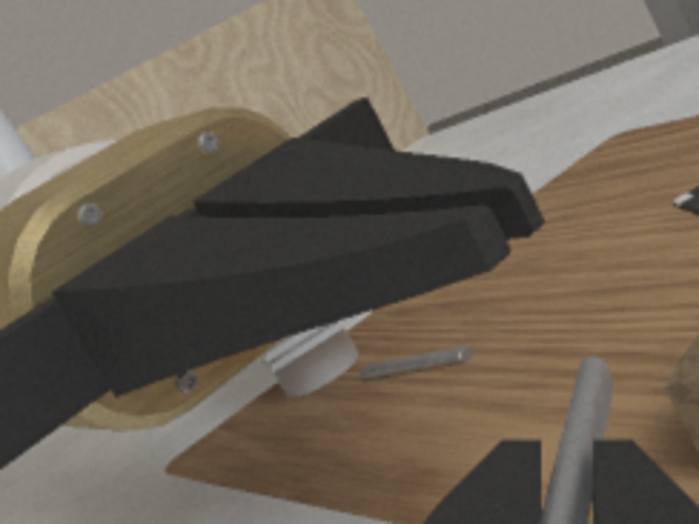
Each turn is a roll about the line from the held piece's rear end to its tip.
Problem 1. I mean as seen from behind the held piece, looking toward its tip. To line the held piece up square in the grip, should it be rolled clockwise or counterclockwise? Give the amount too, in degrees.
Clockwise, 19.0 deg
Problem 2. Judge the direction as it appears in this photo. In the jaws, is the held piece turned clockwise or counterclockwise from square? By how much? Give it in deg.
Counterclockwise, 19.0 deg
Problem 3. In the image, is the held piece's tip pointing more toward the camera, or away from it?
Away
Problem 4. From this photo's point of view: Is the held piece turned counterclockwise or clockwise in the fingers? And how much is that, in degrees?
Counterclockwise, 19.0 deg
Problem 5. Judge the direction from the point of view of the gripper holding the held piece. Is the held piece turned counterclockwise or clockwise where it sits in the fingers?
Counterclockwise
